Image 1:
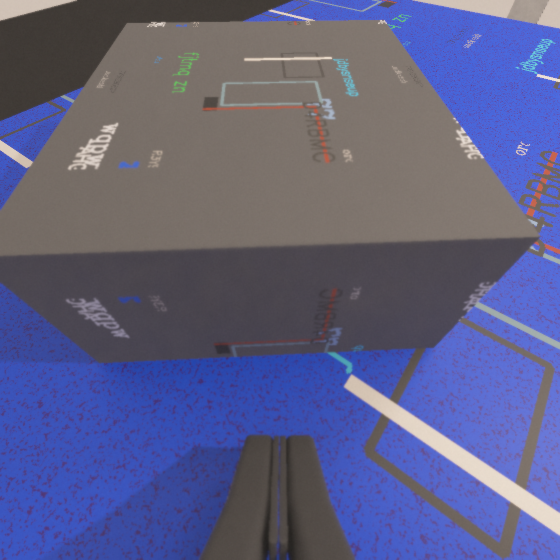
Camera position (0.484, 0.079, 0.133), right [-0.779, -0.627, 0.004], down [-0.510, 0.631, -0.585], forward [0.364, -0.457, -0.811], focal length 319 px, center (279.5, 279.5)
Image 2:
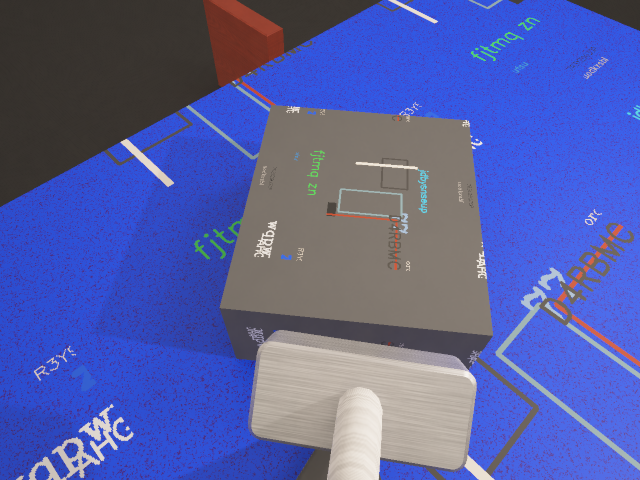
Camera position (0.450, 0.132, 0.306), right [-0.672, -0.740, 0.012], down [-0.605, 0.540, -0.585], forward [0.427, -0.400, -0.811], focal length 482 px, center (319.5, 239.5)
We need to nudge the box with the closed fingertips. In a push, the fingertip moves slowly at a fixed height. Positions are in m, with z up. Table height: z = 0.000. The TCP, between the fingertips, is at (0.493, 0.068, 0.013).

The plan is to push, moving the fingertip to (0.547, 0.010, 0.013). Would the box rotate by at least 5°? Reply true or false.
false

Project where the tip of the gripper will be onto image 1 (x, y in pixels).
(268, 267)

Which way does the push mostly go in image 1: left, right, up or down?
up

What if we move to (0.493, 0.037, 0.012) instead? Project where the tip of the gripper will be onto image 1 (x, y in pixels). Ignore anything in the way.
(330, 385)

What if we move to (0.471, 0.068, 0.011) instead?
(332, 507)

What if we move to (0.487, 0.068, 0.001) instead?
(291, 473)

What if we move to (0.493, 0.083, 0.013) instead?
(247, 502)
